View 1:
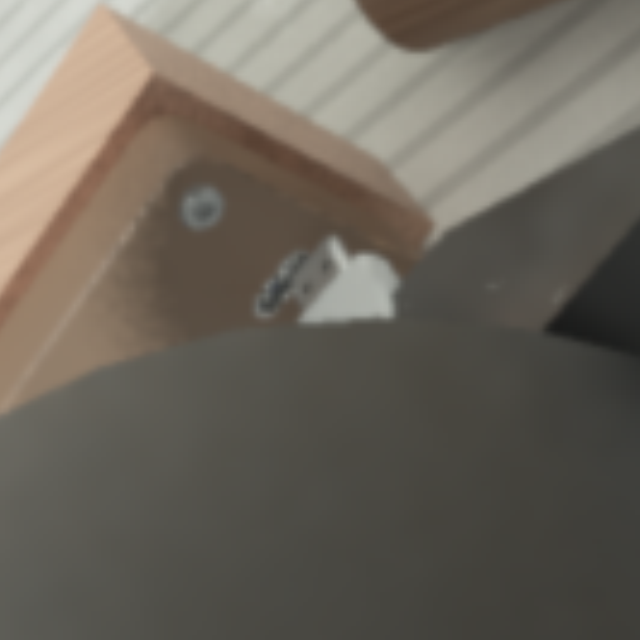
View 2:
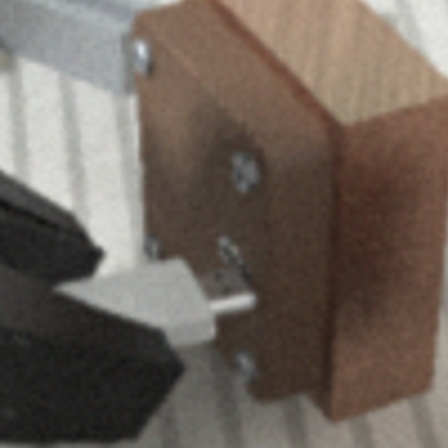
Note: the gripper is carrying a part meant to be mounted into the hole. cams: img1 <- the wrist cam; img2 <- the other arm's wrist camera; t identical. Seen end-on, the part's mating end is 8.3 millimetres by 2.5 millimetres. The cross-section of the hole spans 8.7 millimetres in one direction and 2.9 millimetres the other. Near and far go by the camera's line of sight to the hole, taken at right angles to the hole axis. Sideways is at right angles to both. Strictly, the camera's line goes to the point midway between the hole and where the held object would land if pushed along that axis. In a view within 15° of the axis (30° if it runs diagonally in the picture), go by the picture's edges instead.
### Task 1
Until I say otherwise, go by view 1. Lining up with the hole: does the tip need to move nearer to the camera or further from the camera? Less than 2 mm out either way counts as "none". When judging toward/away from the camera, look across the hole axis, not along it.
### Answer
none
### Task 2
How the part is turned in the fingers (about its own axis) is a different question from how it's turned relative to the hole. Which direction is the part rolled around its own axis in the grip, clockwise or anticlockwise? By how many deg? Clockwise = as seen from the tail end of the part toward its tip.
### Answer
6 degrees anticlockwise
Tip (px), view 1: (313, 261)
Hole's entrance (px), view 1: (282, 283)
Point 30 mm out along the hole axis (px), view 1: (400, 444)
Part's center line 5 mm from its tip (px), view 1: (329, 289)
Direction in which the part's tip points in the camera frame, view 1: [-0.39, -0.69, 0.61]
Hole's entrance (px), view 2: (235, 260)
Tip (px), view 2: (245, 286)
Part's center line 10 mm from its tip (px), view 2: (177, 302)
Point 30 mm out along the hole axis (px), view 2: (37, 322)
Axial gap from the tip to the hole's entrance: 0.06 cm
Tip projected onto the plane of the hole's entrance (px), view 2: (249, 285)
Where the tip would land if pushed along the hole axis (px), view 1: (311, 258)
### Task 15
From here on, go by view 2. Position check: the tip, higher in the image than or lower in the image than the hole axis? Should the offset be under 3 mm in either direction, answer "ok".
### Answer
Lower
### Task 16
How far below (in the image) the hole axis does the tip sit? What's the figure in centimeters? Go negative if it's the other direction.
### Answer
0.37
